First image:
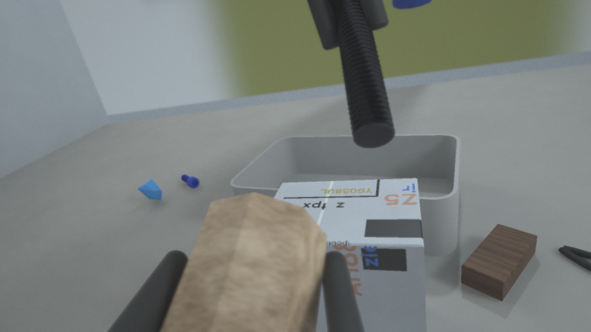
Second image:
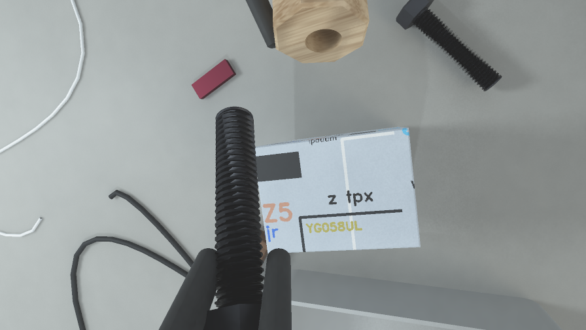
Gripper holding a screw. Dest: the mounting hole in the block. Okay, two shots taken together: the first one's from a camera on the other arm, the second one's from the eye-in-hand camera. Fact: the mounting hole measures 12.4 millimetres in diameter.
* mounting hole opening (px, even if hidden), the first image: (266, 231)
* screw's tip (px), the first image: (374, 137)
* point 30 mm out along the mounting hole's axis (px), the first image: (286, 150)
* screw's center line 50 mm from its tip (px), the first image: (352, 20)
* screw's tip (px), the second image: (234, 118)
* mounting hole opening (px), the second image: (323, 41)
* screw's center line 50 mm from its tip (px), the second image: (239, 281)
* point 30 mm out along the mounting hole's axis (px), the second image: (329, 125)
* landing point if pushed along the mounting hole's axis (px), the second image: (235, 46)
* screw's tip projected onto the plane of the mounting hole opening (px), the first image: (372, 216)
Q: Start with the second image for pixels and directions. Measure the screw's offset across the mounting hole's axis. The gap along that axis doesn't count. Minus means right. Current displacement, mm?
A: 29.2 mm
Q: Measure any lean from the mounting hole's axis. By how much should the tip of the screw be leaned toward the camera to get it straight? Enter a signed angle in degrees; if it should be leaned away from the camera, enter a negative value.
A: 15°
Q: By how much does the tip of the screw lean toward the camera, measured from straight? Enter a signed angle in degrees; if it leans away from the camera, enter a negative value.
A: -15°
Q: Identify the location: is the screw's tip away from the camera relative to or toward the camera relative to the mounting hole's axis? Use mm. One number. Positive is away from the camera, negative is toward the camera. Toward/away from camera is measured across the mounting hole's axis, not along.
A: 2.0
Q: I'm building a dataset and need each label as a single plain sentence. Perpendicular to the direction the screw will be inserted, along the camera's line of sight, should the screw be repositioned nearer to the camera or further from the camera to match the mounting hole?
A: It should be repositioned nearer to the camera.
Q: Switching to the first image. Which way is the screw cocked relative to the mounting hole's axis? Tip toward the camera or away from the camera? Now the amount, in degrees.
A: away, 10 deg
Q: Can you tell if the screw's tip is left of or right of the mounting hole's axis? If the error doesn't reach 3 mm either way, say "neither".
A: right
